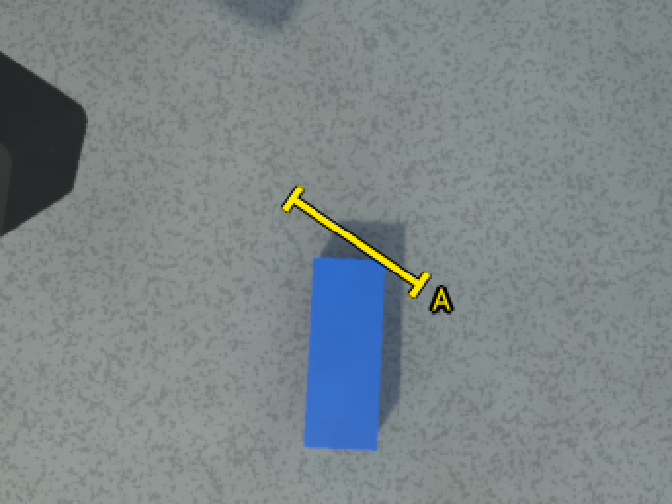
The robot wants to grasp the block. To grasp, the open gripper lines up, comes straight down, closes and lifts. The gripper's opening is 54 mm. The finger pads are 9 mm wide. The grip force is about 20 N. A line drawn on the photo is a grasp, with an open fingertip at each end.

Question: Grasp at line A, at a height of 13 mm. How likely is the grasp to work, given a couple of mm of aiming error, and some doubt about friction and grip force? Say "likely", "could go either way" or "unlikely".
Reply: unlikely
